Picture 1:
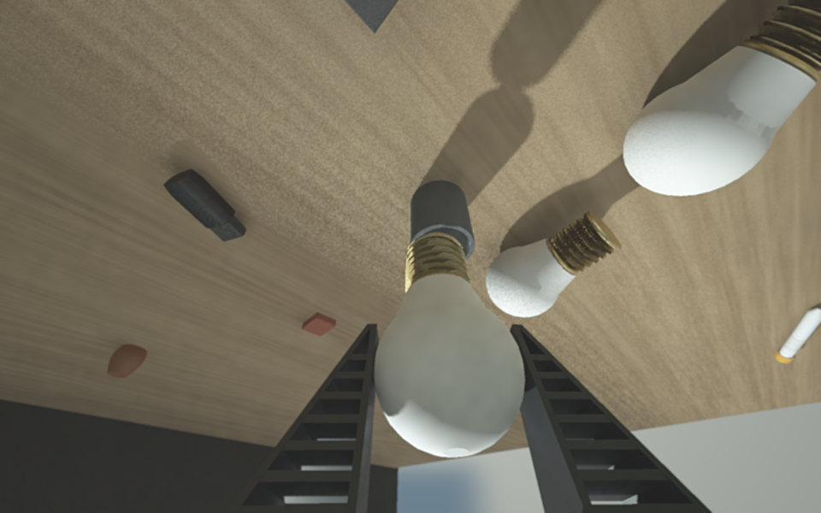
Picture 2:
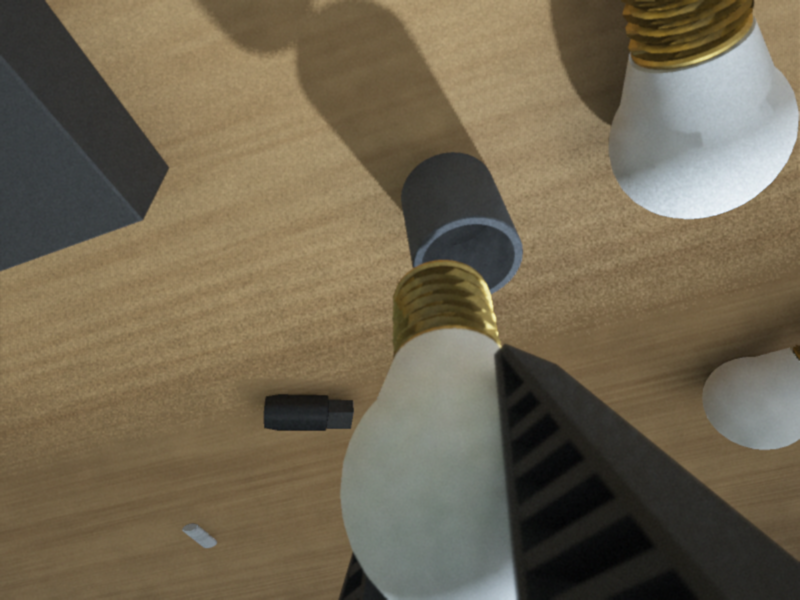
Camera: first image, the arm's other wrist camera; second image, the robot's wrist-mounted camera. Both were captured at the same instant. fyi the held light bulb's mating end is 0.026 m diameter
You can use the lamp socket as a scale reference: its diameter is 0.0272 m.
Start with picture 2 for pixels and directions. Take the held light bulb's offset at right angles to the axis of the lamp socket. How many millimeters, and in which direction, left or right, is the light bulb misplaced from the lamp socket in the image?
9.6 mm, left
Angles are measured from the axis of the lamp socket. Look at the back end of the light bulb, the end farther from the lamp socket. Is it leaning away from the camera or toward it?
Toward it
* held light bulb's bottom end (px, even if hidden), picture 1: (434, 254)
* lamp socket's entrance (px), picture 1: (442, 248)
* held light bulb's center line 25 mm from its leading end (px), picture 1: (439, 296)
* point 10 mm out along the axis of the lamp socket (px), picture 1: (444, 263)
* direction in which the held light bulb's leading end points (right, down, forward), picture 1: [-0.01, -0.65, 0.76]
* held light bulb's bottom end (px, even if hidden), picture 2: (440, 296)
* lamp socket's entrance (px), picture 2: (468, 263)
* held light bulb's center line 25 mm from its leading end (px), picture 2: (448, 366)
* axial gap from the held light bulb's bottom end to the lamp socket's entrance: 12.4 mm
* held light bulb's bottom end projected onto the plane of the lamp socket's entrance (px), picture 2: (434, 266)
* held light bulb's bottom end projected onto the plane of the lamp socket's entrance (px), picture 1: (433, 235)
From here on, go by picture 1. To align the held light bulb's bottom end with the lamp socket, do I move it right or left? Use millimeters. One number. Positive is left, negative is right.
-3.9
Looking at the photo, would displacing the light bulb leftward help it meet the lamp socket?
No
